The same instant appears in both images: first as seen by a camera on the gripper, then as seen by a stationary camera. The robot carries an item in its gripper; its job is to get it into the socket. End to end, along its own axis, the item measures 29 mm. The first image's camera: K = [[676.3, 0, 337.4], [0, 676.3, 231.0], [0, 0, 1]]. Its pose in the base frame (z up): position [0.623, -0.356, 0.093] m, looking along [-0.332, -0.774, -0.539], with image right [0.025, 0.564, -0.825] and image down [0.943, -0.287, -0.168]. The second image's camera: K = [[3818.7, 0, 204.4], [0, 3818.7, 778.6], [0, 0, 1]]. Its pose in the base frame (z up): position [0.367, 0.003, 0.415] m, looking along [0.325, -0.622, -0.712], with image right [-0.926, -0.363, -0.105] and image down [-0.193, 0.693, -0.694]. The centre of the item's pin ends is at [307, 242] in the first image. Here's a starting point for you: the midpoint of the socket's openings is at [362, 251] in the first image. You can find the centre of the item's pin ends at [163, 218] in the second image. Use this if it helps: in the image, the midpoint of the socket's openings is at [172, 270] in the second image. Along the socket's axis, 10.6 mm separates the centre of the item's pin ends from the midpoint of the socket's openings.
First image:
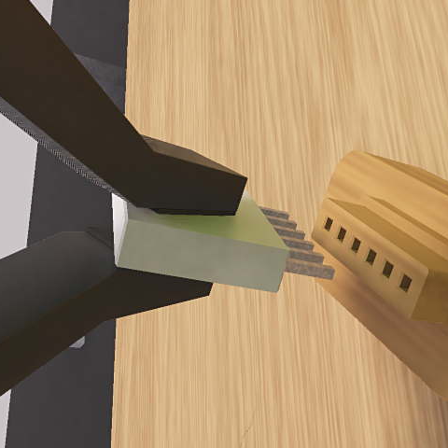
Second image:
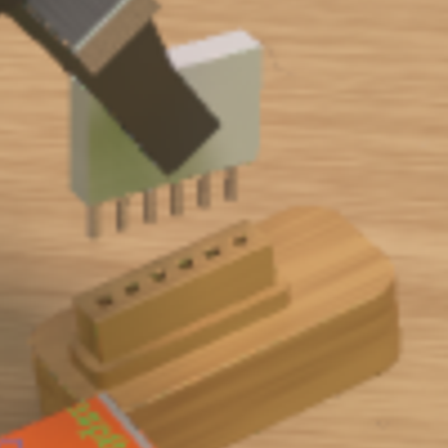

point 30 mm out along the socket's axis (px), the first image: [188, 218]
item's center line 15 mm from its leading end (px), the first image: [212, 223]
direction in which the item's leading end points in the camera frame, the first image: [0.90, 0.19, 0.38]
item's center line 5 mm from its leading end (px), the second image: [163, 190]
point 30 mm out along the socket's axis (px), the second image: [151, 119]
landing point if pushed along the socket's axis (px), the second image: [170, 270]
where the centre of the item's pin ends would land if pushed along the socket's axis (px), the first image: [362, 252]
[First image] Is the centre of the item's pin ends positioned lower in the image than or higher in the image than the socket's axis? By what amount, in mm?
0 mm
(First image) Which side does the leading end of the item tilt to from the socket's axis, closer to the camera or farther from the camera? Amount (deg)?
10 degrees closer
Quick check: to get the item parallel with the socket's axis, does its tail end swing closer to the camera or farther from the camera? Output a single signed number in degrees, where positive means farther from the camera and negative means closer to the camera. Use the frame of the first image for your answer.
-10
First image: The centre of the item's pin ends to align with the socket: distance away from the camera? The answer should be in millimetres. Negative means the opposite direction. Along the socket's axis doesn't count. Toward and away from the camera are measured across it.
0
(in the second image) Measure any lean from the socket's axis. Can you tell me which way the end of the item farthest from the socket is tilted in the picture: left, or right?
Right
